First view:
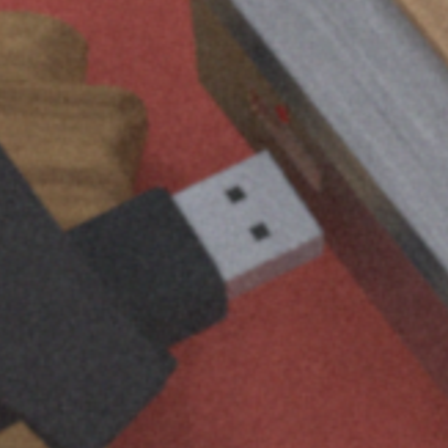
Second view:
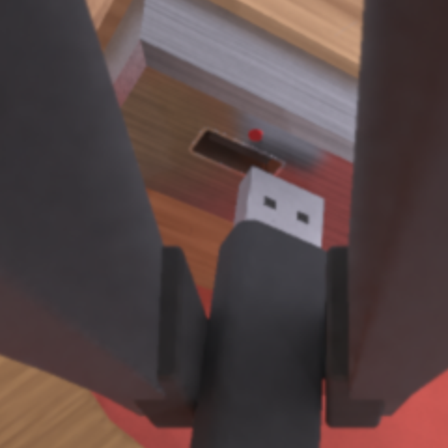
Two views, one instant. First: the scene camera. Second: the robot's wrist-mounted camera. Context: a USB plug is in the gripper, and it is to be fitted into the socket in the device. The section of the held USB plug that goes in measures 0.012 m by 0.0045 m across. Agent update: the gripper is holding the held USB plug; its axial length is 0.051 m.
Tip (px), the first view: (295, 201)
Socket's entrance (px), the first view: (284, 137)
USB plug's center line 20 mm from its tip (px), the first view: (128, 283)
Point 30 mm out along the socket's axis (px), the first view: (47, 282)
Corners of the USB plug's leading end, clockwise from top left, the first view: (267, 148), (323, 232), (324, 254), (268, 171)
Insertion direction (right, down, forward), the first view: [0.82, -0.51, 0.24]
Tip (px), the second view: (282, 191)
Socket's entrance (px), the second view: (237, 156)
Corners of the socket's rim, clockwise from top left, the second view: (206, 128), (283, 163), (266, 183), (190, 150)
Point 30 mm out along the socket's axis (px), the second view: (227, 329)
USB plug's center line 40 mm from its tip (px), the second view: (258, 421)
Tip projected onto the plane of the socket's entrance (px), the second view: (282, 173)
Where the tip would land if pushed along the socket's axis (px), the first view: (323, 184)
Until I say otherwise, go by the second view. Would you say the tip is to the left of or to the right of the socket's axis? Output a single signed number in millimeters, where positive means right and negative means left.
6.7
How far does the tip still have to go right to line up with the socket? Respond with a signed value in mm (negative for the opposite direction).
-6.7
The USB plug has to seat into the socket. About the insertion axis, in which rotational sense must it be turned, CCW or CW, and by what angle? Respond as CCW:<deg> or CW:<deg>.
CW:3
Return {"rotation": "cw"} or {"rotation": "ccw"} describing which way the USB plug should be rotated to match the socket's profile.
{"rotation": "cw"}
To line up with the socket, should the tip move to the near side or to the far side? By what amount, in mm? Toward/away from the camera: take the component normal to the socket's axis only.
Near side, 2.9 mm
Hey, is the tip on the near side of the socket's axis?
No
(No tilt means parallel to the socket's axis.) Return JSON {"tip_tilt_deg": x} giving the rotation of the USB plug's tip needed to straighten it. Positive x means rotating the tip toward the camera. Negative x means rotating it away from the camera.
{"tip_tilt_deg": 4}
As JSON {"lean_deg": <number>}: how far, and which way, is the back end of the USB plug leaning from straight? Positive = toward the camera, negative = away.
{"lean_deg": 4}
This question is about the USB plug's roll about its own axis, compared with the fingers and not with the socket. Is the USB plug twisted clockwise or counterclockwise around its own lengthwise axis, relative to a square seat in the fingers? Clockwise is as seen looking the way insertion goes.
Clockwise
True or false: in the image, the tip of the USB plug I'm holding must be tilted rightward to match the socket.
False
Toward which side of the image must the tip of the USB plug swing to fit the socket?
Left
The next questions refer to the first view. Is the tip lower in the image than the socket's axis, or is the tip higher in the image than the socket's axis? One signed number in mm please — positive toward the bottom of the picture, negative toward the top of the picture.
6.4
